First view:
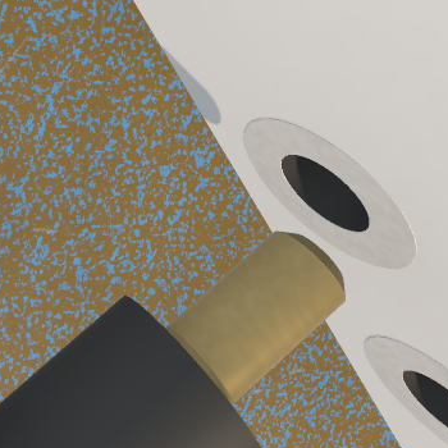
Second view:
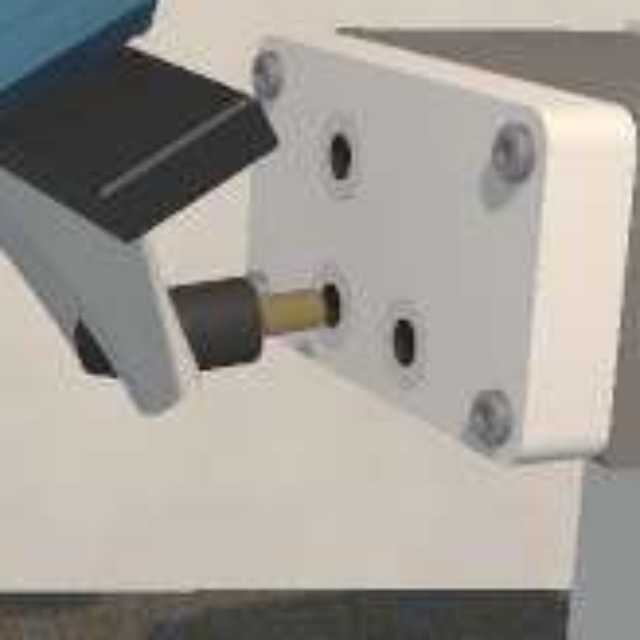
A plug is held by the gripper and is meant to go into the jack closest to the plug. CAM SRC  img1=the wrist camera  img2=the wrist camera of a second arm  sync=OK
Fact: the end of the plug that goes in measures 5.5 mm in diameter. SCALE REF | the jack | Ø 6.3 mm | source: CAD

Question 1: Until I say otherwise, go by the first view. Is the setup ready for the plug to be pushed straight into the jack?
No. Swing the plug's rear end 3.2 deg right and 4.3 deg to the near side, pivoting on its leading end. Move the plug 2.3 mm left and 1.4 mm to the near side. Then slide it straight in.
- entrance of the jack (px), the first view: (323, 192)
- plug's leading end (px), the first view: (317, 258)
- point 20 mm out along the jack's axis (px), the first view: (101, 415)
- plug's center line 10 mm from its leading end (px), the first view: (200, 362)
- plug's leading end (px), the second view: (319, 307)
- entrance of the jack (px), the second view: (330, 305)
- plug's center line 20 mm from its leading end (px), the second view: (181, 330)
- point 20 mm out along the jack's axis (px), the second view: (194, 313)
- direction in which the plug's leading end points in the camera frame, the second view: [0.88, -0.16, 0.45]
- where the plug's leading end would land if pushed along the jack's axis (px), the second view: (340, 306)
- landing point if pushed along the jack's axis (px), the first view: (348, 225)
